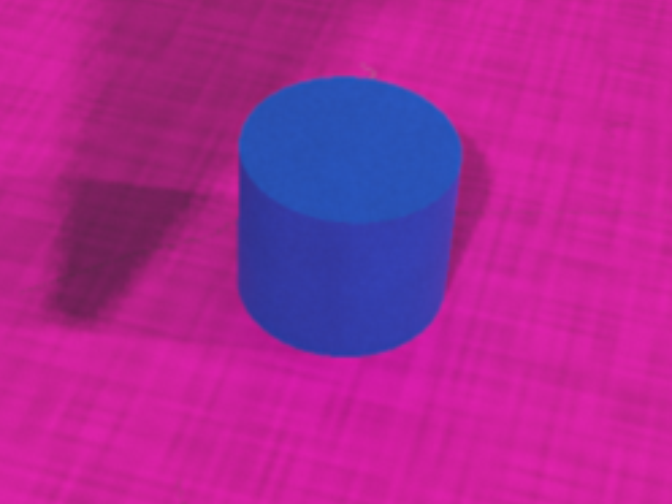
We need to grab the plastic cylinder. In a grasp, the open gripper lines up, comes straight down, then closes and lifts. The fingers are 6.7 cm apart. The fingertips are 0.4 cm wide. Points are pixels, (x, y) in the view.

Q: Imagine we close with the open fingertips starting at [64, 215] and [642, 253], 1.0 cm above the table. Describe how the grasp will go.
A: It's held firmly, and lifts cleanly.
